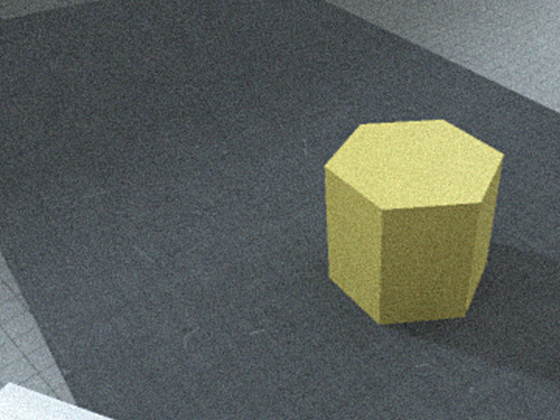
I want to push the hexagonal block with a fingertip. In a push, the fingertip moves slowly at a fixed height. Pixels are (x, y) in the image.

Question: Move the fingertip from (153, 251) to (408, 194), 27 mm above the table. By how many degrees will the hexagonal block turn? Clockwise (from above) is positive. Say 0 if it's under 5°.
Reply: 21
